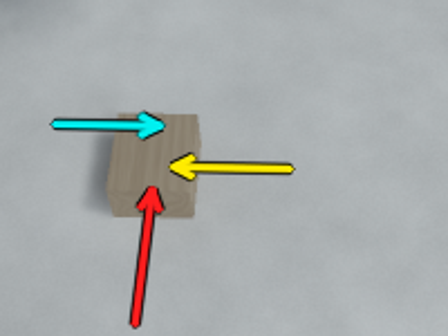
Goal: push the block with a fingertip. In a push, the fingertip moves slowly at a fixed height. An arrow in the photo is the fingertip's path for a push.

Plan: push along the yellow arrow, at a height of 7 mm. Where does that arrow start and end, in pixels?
From (289, 169) to (173, 166)

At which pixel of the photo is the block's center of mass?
(155, 165)

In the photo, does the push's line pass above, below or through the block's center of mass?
Through it

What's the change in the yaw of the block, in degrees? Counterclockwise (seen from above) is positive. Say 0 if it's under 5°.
0
